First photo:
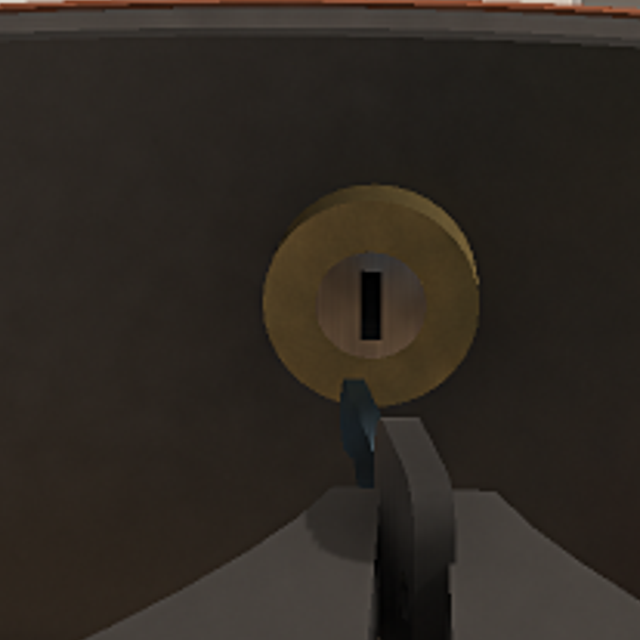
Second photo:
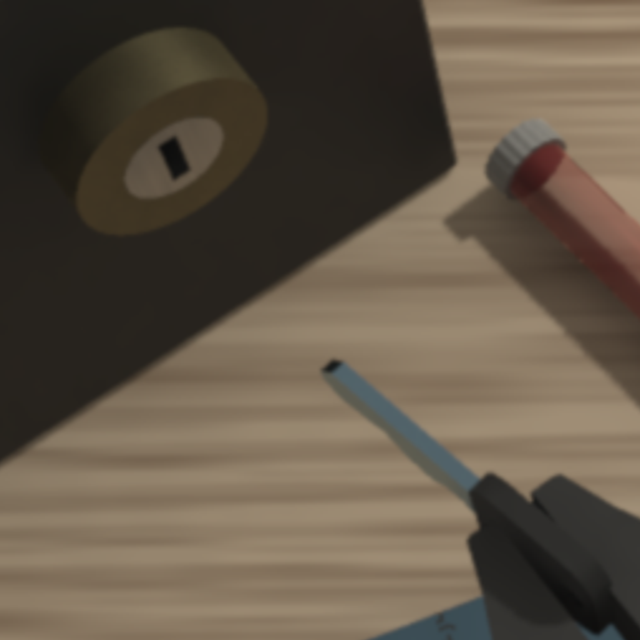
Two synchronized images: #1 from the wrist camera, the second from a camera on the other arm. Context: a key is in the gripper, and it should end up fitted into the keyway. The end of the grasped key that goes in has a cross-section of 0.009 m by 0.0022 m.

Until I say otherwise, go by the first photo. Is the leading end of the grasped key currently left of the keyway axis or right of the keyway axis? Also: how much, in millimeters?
0.8 mm left
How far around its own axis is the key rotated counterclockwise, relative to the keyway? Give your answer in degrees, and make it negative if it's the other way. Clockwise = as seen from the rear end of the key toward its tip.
0
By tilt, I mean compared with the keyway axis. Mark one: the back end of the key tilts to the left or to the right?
right
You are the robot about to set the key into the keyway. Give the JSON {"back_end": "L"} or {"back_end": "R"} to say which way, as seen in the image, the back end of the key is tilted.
{"back_end": "R"}
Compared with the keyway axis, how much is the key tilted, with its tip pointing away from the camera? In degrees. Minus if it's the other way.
3
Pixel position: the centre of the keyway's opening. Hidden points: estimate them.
(370, 305)
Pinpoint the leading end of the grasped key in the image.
(349, 409)
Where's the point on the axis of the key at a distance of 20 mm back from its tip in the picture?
(377, 477)
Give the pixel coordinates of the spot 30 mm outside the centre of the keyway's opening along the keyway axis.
(360, 380)
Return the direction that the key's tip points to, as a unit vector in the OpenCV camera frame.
[-0.18, -0.42, 0.89]
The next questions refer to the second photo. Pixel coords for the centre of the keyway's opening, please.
(174, 158)
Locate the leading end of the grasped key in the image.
(327, 369)
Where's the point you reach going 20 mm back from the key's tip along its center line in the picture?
(437, 463)
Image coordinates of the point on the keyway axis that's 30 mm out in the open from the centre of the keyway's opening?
(294, 314)
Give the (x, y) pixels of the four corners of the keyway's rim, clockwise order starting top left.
(157, 145), (175, 134), (191, 170), (173, 181)
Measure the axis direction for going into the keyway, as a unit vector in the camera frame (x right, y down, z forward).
[-0.61, -0.70, 0.37]
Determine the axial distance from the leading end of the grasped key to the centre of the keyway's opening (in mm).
39.3
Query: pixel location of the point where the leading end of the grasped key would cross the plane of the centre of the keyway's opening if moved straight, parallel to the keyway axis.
(169, 161)
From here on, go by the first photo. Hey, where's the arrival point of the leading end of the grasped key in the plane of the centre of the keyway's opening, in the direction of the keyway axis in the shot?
(365, 305)
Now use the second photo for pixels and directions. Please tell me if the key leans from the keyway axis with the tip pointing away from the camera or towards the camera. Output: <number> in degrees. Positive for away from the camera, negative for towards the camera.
0
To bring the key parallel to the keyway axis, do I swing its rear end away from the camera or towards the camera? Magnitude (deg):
0°
